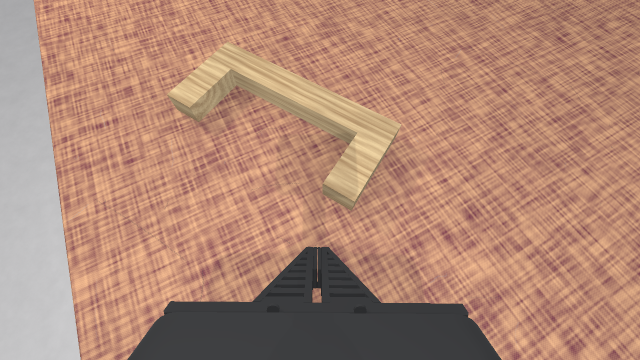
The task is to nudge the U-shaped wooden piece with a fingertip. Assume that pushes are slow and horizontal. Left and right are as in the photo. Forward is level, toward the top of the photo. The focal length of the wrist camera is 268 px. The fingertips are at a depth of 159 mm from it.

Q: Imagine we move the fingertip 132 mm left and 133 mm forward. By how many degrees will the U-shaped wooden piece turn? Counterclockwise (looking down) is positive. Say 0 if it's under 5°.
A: 0
